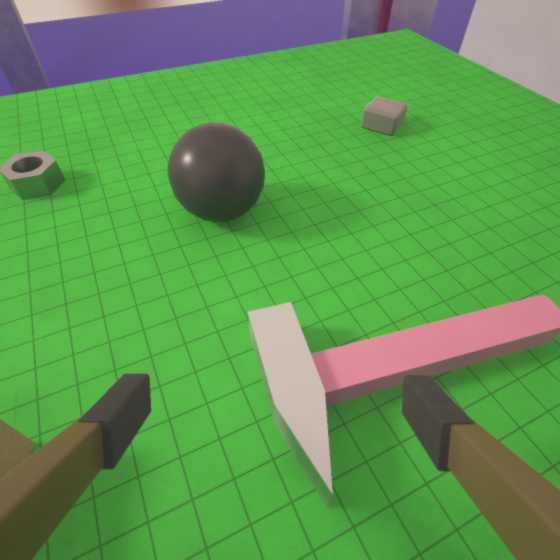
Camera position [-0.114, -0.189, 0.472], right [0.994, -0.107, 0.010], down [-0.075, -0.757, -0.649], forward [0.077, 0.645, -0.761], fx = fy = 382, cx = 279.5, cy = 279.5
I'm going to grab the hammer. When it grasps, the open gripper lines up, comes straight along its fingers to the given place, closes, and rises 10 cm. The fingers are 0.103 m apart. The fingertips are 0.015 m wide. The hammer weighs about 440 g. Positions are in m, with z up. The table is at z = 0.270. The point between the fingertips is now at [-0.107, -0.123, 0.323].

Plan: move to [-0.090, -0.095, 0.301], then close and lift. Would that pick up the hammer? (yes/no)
no
